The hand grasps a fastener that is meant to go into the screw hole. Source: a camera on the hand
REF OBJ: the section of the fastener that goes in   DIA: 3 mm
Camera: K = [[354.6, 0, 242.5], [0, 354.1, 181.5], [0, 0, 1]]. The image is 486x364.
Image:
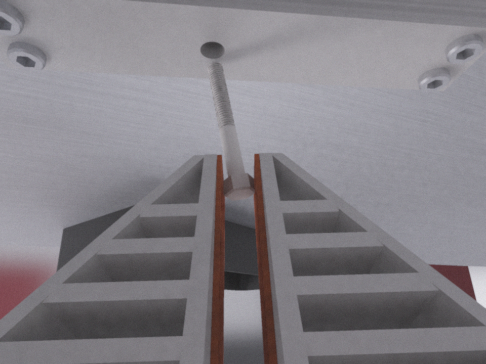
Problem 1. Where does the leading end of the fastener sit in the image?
(214, 66)
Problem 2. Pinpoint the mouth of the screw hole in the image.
(212, 50)
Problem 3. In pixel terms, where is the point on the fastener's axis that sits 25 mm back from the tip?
(238, 184)
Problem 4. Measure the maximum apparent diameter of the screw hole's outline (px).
25 px
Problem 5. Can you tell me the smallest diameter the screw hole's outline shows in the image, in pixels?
17 px
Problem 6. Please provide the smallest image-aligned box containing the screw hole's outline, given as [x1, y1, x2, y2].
[200, 41, 224, 58]
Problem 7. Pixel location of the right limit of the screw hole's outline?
(224, 50)
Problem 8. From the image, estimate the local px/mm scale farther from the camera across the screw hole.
3.8
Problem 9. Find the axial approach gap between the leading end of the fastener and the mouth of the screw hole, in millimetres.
1.3 mm
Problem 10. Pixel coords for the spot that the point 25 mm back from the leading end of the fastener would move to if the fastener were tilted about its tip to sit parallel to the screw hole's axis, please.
(214, 189)
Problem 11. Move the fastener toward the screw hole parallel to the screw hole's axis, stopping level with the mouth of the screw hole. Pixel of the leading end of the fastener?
(214, 61)
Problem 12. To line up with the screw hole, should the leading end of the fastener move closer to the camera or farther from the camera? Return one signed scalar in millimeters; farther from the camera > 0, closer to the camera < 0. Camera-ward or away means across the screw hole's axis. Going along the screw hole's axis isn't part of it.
-2.9
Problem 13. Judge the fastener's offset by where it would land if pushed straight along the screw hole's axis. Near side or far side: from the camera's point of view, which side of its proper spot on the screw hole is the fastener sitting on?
Far side
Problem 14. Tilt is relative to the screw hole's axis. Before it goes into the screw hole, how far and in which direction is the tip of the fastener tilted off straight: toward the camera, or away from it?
4° away from the camera
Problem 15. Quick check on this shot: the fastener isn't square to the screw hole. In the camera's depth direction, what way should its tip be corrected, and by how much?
Toward the camera, 4°
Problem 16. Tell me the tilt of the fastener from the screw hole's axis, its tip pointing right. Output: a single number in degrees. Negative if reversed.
-9
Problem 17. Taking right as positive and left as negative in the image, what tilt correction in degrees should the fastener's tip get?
9°
